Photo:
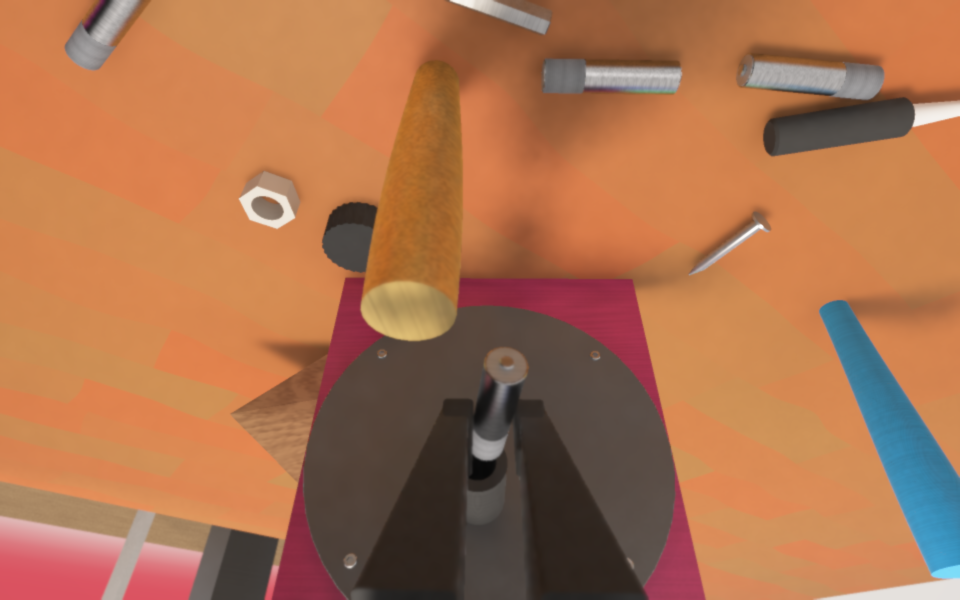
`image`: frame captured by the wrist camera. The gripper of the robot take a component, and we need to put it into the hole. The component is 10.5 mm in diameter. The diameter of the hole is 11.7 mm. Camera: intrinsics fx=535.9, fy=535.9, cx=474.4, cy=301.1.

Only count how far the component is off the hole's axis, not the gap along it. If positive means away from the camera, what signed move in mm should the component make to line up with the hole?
-1 mm

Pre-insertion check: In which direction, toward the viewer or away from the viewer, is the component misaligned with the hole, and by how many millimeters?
Away from the viewer, 1 mm

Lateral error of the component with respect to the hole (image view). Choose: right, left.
Right

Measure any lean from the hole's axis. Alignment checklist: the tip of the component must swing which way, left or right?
right

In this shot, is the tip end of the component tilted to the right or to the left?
It's tilted to the left.
